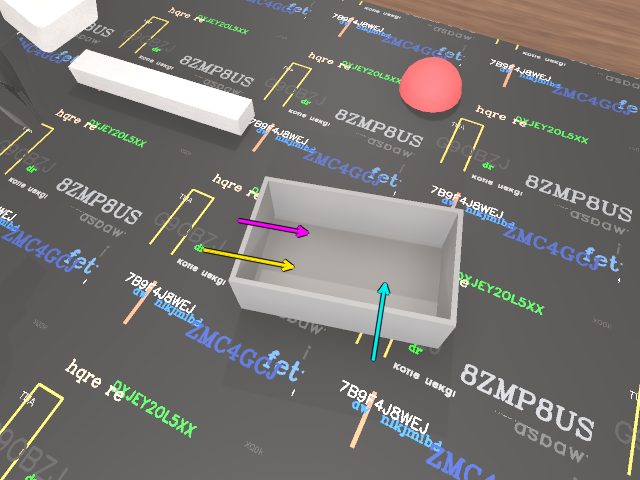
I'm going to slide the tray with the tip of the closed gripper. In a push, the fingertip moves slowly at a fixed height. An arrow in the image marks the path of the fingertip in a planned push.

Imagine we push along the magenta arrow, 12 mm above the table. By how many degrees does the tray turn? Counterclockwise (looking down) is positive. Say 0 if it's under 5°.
-14
